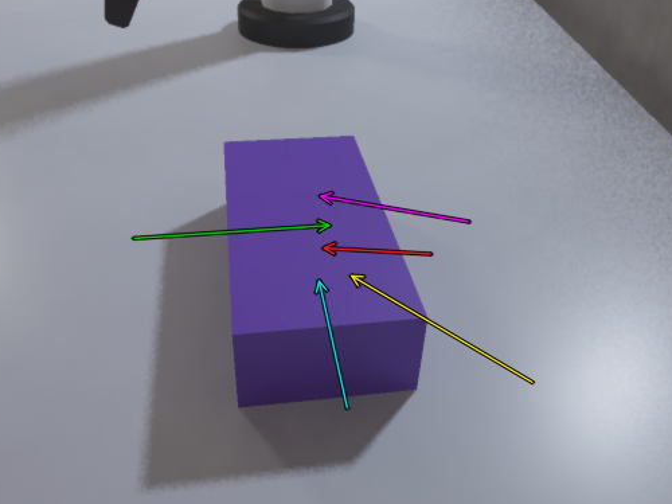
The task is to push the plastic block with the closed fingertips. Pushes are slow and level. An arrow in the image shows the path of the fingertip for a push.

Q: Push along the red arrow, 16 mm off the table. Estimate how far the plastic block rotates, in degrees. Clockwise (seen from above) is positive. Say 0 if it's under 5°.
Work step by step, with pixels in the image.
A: The push goes from (430, 254) to (324, 248).
In the image, it goes mostly left.
The center of mass is at (306, 247).
The push's line passes through the center of mass.
Pushing left, through the center of mass, slides it with almost no turn.
Answer: 0
